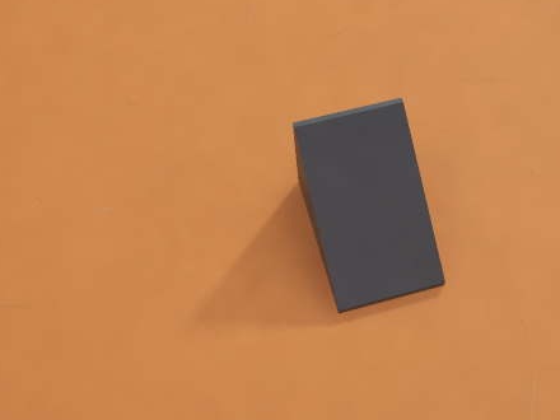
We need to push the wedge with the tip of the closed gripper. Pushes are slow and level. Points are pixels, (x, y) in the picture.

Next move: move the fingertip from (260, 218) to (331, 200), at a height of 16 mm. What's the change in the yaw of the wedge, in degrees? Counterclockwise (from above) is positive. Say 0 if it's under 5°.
0
